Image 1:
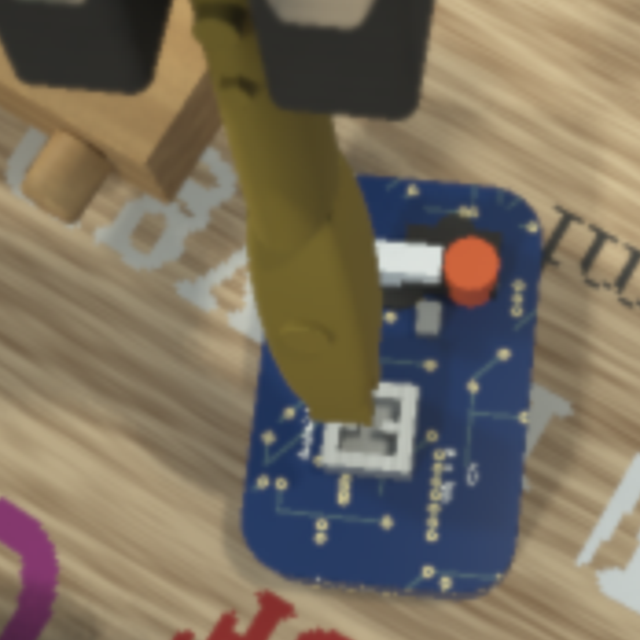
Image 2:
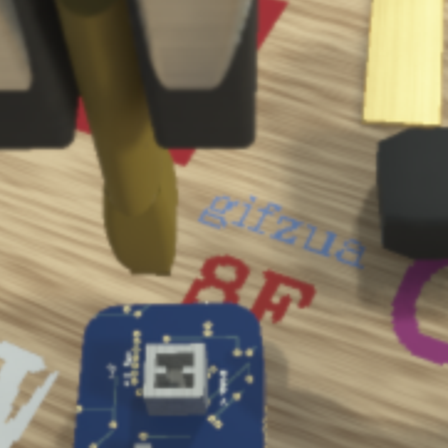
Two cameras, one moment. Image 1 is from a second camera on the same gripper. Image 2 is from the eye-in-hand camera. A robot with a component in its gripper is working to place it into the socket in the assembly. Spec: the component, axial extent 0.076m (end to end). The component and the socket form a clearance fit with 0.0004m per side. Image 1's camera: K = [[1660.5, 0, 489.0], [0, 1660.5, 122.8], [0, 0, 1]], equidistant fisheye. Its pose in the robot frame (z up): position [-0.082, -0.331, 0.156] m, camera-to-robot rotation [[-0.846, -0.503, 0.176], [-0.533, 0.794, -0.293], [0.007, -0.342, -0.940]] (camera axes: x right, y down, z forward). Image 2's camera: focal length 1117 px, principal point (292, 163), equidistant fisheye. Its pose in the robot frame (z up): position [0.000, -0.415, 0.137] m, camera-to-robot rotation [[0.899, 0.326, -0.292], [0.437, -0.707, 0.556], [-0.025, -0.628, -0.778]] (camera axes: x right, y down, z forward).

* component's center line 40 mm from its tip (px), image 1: (281, 126)
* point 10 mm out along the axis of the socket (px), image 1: (363, 408)

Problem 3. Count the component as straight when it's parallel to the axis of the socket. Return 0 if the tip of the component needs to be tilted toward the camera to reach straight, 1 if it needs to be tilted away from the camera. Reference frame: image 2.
0

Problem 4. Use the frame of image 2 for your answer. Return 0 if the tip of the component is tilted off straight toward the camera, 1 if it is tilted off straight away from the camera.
1
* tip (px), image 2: (151, 256)

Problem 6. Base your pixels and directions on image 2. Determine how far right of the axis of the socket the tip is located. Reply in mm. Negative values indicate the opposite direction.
1

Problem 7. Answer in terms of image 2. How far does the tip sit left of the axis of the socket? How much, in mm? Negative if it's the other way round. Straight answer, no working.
-1
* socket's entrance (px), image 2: (174, 370)
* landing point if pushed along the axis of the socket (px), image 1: (367, 446)
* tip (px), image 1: (346, 397)
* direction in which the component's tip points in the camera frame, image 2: [-0.06, 0.38, 0.92]
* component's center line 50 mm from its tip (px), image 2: (120, 99)
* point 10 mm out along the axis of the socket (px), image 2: (166, 338)
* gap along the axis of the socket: 28 mm
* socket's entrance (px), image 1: (369, 424)

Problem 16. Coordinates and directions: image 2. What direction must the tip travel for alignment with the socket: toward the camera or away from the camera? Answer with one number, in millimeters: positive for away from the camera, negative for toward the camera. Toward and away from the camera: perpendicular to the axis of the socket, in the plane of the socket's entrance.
-2

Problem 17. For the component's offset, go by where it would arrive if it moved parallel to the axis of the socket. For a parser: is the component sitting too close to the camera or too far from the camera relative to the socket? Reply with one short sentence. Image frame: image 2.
It is too far from the camera.
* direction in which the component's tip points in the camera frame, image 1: [0.04, 0.60, 0.80]
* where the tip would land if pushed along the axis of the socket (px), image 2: (174, 357)
